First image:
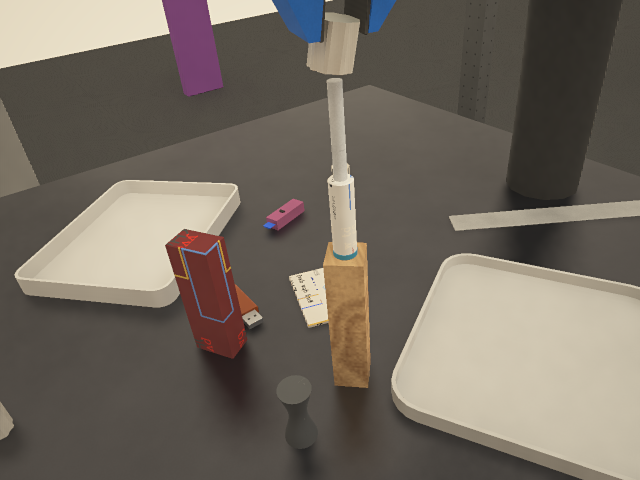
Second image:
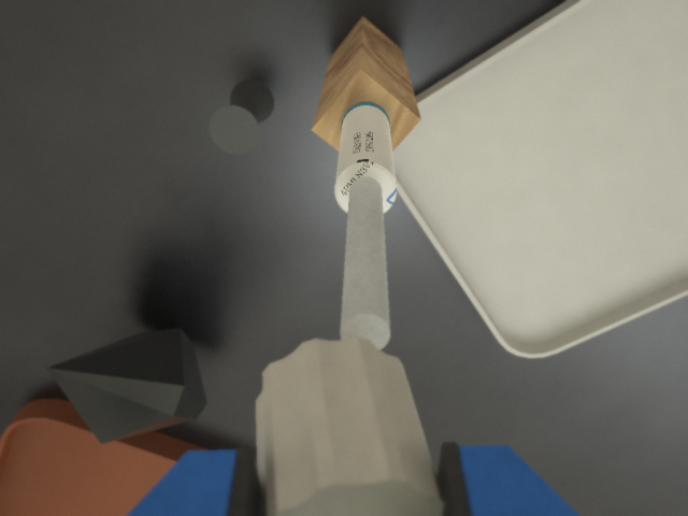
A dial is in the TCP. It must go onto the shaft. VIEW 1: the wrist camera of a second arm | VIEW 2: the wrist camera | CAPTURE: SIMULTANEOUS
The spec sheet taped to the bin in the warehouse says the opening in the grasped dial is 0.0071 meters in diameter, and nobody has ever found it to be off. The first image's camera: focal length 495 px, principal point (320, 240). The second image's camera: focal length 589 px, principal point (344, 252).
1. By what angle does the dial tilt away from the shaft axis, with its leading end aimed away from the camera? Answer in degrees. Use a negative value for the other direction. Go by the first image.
-0.5
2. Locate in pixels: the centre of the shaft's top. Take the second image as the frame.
(365, 334)
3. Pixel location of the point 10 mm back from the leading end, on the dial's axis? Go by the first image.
(333, 43)
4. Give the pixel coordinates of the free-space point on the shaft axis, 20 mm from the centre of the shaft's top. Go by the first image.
(331, 31)
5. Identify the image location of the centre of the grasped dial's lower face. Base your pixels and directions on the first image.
(329, 68)
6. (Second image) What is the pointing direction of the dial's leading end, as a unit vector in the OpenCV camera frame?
[-0.14, -0.56, 0.81]
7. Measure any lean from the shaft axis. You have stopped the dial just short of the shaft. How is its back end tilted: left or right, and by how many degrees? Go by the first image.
Right, 11.2°
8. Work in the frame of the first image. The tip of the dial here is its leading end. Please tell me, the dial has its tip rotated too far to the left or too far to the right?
Too far to the left.
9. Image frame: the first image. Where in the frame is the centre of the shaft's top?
(334, 80)
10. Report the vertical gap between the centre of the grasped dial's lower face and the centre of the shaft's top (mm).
6.7
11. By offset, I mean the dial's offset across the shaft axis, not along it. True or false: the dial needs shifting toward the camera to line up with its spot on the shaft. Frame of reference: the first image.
False
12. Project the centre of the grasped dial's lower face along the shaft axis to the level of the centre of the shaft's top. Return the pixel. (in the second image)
(334, 357)
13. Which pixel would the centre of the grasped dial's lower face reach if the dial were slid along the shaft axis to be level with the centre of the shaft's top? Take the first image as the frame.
(330, 84)
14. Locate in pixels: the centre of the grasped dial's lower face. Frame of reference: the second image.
(331, 390)
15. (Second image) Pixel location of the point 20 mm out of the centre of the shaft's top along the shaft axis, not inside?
(364, 449)
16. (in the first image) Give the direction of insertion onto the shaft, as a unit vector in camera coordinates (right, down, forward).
[0.08, 0.82, 0.57]
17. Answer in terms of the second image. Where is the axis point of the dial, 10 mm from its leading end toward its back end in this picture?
(342, 455)
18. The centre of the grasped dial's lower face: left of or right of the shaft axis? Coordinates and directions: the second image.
Left
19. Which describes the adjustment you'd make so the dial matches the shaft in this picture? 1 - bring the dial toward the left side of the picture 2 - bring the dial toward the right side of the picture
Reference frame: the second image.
2
